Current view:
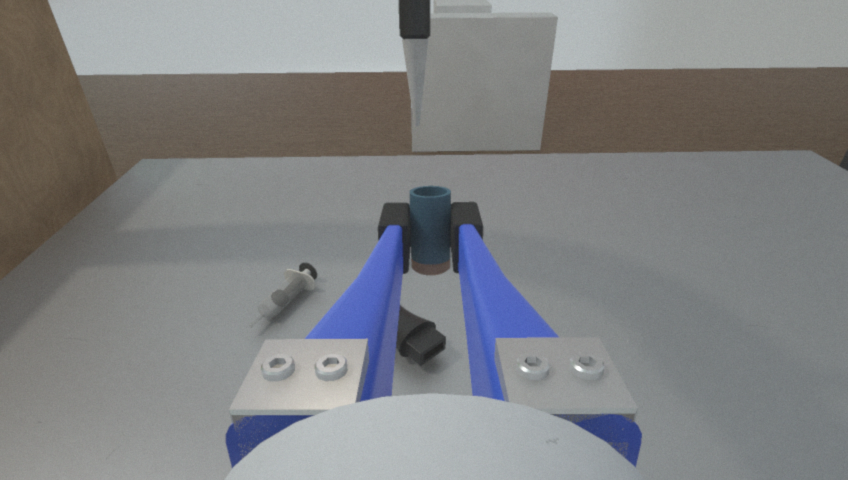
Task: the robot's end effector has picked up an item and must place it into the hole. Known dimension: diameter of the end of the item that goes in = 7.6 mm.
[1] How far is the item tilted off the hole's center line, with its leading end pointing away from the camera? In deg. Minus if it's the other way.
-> -1
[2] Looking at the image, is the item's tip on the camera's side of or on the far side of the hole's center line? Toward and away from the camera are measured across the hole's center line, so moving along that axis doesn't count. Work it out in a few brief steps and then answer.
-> Leading end at (417,125), hole at (430,191)
Gap along the axis ≈ 25.7 mm
Pushed straight in, it lands at (418,205)
Its miss has a component of 14.3 px towards the camera
Scale that way ≈ 0.87 px/mm
Offset = 14.3 / 0.87 = 16.4 mm
Answer: camera's side
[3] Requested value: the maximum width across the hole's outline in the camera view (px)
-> 34 px
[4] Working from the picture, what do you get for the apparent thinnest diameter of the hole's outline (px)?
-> 10 px
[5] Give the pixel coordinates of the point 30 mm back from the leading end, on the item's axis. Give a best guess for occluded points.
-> (414,18)
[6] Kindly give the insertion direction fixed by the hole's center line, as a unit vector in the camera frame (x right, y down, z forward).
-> [0.02, 0.93, 0.38]
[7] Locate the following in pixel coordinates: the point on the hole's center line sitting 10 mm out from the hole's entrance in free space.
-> (429,163)
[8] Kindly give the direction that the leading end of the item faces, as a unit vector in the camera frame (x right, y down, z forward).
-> [0.02, 0.93, 0.36]
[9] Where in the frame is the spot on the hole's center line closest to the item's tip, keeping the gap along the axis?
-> (429,118)
